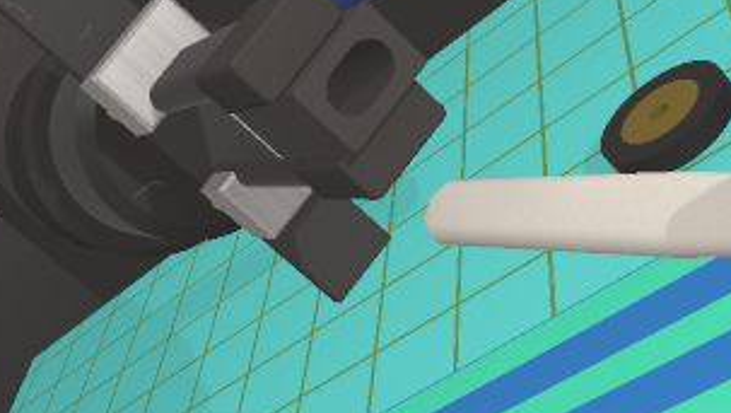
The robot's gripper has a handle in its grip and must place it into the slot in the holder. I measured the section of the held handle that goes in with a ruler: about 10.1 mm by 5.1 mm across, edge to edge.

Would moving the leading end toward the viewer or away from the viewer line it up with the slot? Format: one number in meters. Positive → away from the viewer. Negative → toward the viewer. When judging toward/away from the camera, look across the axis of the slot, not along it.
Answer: -0.0070
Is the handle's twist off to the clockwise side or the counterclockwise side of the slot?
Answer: counterclockwise
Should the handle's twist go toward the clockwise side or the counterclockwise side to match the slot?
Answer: clockwise
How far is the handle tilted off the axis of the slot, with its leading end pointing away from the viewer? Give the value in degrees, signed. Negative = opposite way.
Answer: -6
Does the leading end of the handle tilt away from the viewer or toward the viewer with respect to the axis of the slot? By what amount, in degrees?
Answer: Toward, 6 degrees
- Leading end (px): (435, 212)
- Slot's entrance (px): (360, 77)
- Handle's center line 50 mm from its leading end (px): (664, 214)
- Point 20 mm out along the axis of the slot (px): (414, 64)
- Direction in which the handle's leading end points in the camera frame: [-0.36, -0.09, 0.93]
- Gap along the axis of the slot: 0.0092 m
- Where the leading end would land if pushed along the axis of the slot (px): (410, 211)
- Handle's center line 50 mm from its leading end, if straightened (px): (627, 219)
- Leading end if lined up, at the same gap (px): (383, 71)
